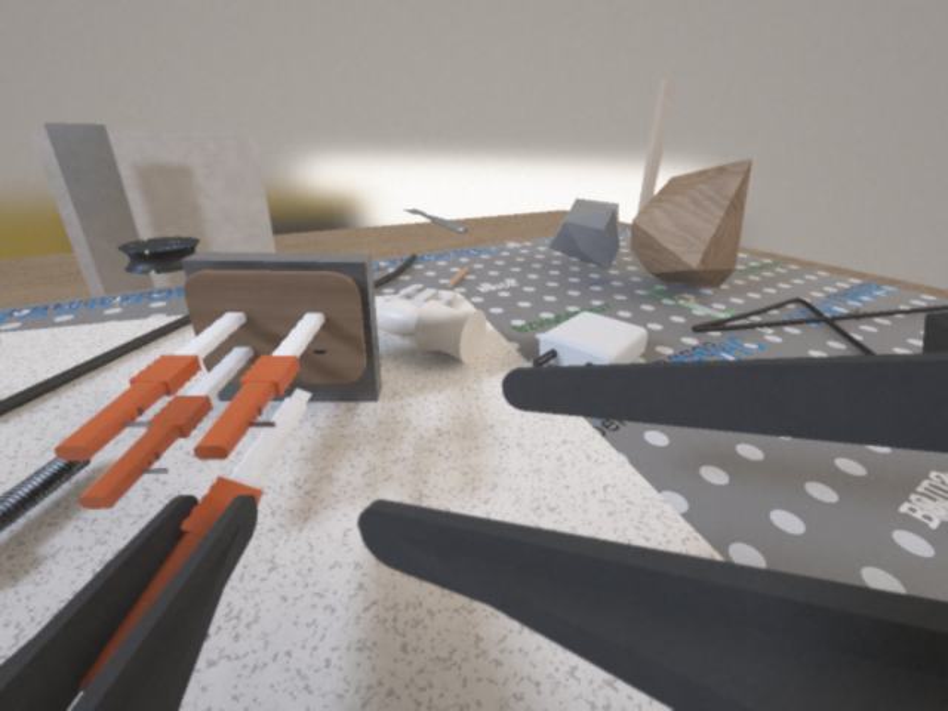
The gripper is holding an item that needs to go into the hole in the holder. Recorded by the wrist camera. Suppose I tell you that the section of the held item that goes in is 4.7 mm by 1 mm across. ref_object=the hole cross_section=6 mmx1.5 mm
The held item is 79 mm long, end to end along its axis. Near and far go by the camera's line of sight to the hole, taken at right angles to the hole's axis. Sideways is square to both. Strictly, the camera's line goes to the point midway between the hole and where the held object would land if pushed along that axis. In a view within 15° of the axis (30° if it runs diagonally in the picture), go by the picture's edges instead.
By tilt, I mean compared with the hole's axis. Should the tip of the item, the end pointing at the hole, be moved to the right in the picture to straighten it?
No
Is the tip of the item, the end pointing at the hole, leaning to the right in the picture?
Yes
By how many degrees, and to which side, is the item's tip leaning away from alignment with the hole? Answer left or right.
2 degrees, right
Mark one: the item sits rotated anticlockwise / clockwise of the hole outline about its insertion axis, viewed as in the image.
clockwise
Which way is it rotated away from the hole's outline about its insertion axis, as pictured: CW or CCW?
CW
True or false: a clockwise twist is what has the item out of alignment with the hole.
True
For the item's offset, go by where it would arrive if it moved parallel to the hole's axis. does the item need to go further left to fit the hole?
yes
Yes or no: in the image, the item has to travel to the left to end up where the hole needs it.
Yes
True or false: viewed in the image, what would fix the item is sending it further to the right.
False
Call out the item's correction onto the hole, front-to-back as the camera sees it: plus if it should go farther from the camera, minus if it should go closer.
+3 mm
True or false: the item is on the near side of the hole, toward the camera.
True
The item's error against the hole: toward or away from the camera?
Toward
